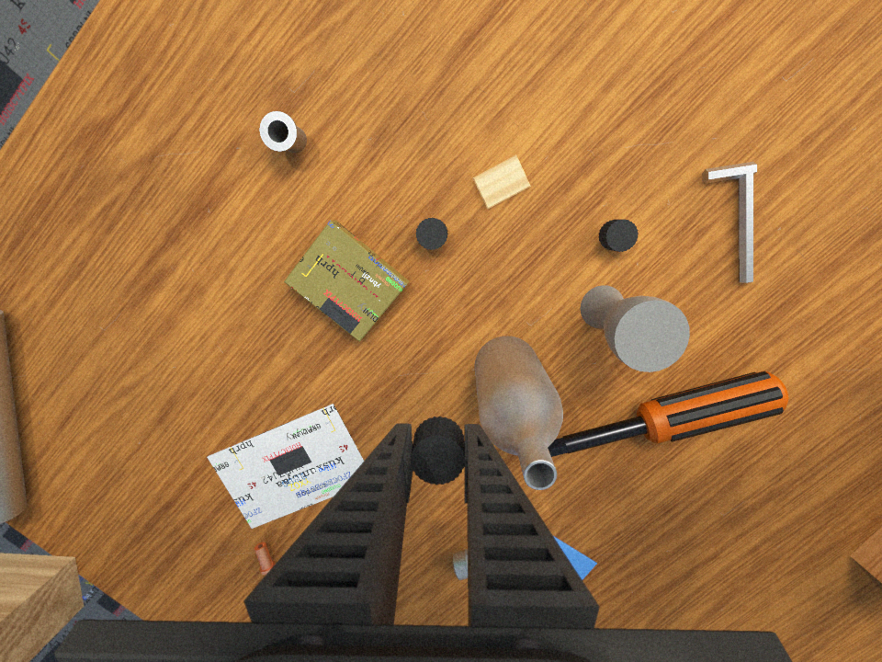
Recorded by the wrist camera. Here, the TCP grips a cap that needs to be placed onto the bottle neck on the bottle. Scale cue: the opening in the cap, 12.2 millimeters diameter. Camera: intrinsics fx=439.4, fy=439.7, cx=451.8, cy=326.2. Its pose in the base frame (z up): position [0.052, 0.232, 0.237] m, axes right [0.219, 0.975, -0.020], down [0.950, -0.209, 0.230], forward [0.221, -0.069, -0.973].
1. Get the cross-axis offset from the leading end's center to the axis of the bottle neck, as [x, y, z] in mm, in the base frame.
[19.4, 28.9, 0.0]
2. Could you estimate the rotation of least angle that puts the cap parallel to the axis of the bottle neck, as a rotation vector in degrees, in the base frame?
[1, -1, 0]
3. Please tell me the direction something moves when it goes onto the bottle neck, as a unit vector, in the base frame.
[0.00, 0.00, -1.00]
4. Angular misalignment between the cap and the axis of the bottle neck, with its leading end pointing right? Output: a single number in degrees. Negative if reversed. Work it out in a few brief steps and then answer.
Leading end at [439, 439]
10 mm back along its center line: [437, 456]
If it were straight, that would be at [437, 455]
The difference has a component of 0.6 px right
At about 3.39 px/mm, that's 0.6 / 3.39 = 0.2 mm
Its back end leans asin(0.2 / 10) = 1° that way, so its leading end points left
So: -1
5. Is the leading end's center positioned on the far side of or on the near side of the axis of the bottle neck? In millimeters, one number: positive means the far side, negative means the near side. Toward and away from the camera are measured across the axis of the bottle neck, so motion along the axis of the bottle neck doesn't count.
-16.7
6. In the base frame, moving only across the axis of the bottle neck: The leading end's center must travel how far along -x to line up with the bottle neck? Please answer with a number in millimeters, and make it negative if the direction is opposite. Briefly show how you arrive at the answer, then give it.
Move right ≈ 30.6 mm, along [0.09, 1.00, 0.00]
Move to the far side ≈ 16.7 mm, along [1.00, -0.09, 0.00]
x: 30.6 × 0.09 + 16.7 × 1.0 = 19.5 mm
So: -19.5
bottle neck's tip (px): [540, 475]
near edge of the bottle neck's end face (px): [538, 460]
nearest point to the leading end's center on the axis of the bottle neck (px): [540, 476]
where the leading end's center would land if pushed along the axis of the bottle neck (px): [439, 438]
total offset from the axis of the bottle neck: 34.8 mm
